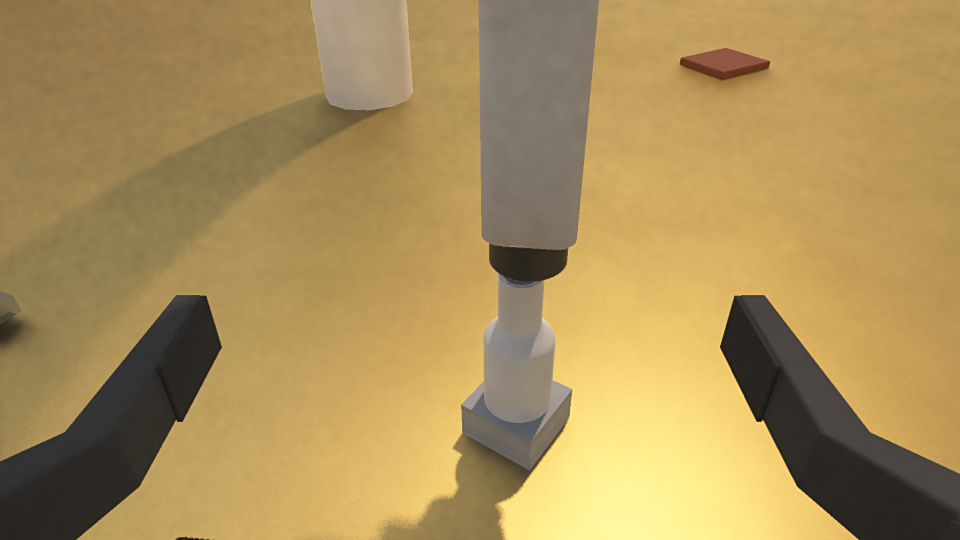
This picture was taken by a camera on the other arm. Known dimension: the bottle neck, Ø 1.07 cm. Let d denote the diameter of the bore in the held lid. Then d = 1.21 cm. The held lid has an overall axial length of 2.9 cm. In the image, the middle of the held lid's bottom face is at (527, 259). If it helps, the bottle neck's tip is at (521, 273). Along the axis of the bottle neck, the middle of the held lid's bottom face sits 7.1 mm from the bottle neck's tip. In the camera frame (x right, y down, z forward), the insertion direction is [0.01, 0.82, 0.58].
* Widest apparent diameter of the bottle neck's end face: 46 px
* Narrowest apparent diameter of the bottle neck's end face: 27 px
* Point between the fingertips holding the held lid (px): (533, 202)
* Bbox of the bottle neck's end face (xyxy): [498, 260, 544, 287]
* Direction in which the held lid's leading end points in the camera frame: [0.01, 0.82, 0.58]
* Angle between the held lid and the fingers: 0 degrees
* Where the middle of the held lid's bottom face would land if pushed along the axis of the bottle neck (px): (526, 285)

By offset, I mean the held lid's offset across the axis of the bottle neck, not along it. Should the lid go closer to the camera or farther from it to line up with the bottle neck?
Farther

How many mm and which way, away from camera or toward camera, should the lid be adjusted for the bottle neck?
4.7 mm away from the camera.
